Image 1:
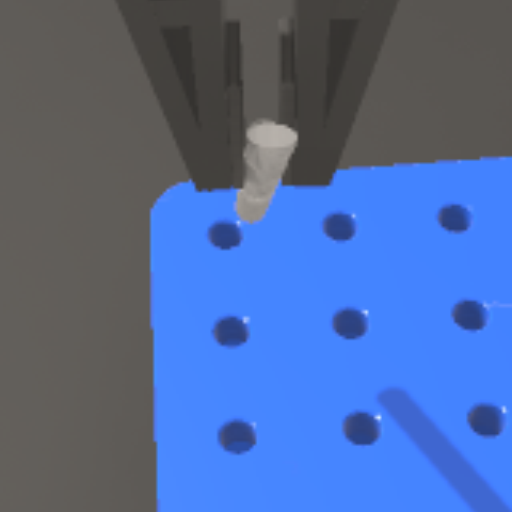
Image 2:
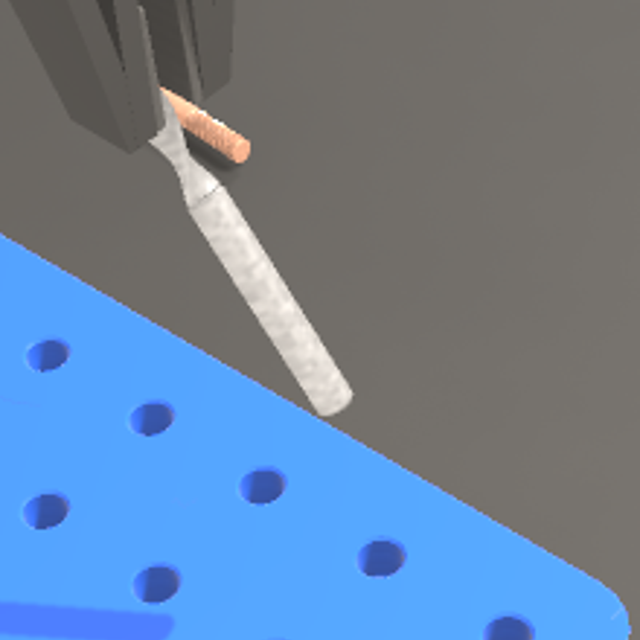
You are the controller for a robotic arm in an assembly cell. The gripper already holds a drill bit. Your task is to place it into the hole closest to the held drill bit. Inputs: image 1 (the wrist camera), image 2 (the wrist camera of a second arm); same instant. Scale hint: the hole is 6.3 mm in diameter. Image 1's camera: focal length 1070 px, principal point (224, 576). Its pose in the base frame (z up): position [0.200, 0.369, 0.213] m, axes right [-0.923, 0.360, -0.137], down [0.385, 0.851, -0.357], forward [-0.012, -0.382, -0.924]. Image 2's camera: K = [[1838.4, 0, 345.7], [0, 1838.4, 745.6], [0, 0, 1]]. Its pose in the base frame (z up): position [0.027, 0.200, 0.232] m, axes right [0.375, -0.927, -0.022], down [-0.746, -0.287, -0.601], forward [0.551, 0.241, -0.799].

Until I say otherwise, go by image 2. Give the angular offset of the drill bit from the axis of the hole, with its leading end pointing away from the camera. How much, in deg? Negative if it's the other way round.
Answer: -25

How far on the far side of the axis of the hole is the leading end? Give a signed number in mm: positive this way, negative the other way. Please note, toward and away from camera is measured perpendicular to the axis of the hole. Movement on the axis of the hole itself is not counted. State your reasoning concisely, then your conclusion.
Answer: Image 2: leading end at (337, 406), hole at (379, 557)
Image 1: leading end at (251, 207), hole at (232, 330)
Let g be the gap along the axis, d the offset away from image 2's camera, and s the offset to the right in image 2
s ≈ -3.1 mm
In image 2 it looks 17.8 mm out along the axis: 0.63 g + 0.78 d + 0.01 s = 17.8
In image 1 it looks 17.5 mm out along the axis: 0.56 g - 0.58 d + 0.59 s = 17.5
Solving: g = 31.7 mm, d = -2.7 mm
So: -2.7

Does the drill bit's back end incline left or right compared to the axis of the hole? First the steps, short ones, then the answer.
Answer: Leading end at (337, 406)
30 mm back along its center line: (195, 181)
If it were straight, that would be at (313, 200)
The difference has a component of 119.7 px left
At about 9.51 px/mm, that's 119.7 / 9.51 = 12.6 mm
Its back end leans asin(12.6 / 30) = 25° that way, so its leading end points right
So: left

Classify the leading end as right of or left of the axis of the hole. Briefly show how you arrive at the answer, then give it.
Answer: Leading end at (337, 406), hole at (379, 557)
Gap along the axis ≈ 31.6 mm
Pushed straight in, it lands at (357, 576)
Its miss has a component of 23.9 px left
Scale that way ≈ 7.67 px/mm
Offset = 23.9 / 7.67 = 3.1 mm
So: left
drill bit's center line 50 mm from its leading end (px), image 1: (265, 157)
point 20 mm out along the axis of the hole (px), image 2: (369, 453)
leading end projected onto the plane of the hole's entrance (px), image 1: (255, 330)
